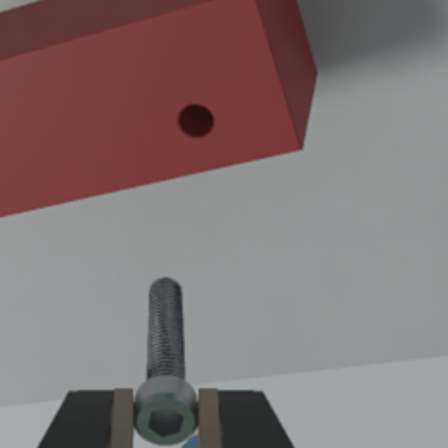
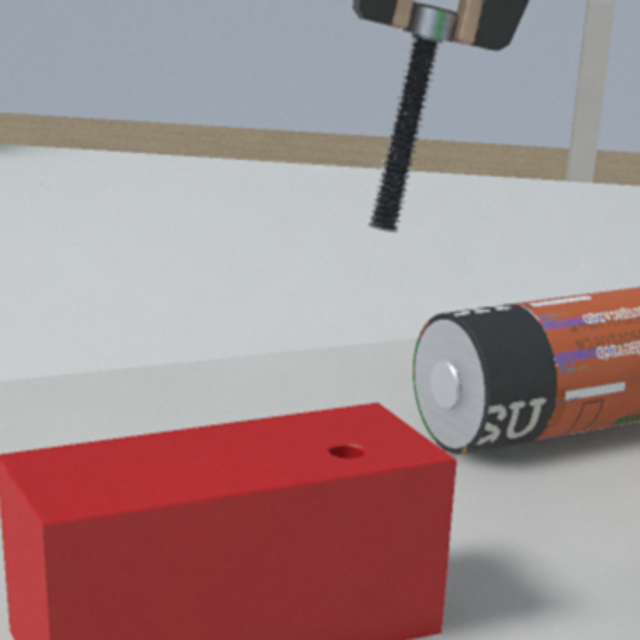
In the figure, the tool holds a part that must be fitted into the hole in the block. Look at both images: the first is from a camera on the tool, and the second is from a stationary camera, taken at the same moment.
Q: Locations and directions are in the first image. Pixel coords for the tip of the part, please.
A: [165, 291]
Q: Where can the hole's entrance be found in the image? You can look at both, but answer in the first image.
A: [196, 121]
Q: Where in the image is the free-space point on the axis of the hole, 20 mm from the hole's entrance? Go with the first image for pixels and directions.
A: [174, 175]
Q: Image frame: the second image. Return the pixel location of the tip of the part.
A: [382, 229]
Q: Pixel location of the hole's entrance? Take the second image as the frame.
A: [347, 451]
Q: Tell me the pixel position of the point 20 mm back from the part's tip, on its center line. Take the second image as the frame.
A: [413, 95]
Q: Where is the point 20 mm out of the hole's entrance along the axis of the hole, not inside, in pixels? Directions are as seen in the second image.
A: [352, 339]
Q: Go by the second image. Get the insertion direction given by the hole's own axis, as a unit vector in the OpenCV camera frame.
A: [-0.03, 0.87, 0.48]
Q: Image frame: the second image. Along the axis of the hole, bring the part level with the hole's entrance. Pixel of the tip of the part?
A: [368, 469]
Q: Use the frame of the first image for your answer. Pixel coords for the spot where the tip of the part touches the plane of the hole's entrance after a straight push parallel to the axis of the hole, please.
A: [210, 164]
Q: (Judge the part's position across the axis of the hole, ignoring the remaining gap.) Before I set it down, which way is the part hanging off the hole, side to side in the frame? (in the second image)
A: Right
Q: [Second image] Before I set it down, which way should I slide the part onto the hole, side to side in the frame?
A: Left
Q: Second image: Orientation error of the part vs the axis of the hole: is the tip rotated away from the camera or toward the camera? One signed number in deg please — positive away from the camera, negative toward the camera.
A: -8
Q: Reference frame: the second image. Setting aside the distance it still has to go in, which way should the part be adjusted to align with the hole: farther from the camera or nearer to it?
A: Farther
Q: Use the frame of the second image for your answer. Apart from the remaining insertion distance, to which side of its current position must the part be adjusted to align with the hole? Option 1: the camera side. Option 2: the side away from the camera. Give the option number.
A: 2
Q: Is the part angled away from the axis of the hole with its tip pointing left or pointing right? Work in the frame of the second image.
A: Left
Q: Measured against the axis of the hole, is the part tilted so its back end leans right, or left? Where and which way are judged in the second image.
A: Right
